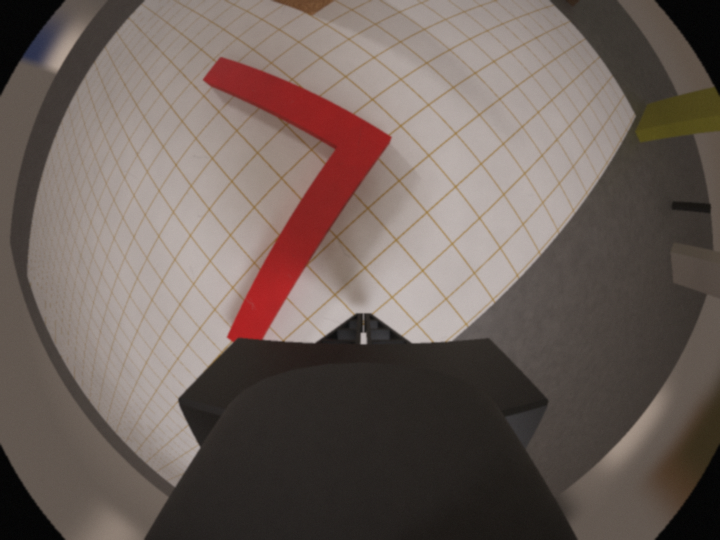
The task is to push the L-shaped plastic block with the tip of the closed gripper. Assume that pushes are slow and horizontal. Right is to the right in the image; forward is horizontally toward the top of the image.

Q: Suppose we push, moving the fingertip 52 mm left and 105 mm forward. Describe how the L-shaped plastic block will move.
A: It slides along with almost no turn.

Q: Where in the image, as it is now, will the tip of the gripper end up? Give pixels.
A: (279, 150)

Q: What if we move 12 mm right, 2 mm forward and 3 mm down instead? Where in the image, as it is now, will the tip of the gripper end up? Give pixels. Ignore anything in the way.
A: (383, 312)
